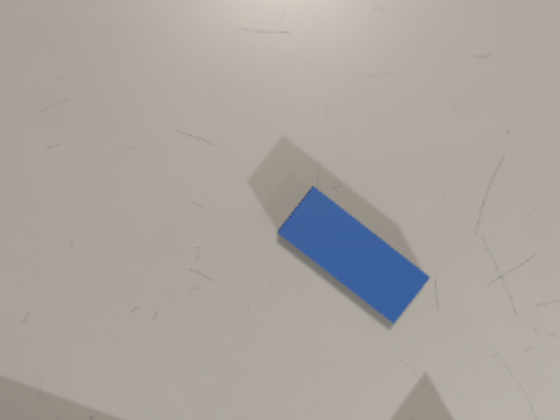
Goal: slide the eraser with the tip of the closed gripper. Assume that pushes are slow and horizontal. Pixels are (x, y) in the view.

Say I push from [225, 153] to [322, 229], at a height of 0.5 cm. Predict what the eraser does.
It slides along with almost no turn.
